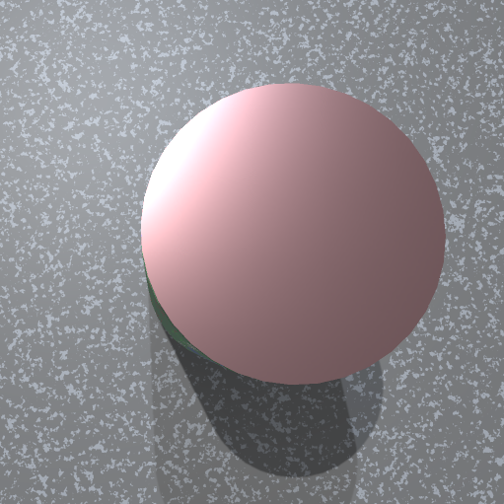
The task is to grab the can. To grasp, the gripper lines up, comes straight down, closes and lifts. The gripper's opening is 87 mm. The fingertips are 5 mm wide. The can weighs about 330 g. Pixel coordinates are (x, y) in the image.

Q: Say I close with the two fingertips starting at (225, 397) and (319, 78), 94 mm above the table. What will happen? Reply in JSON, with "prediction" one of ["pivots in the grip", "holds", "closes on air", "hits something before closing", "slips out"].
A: {"prediction": "holds"}
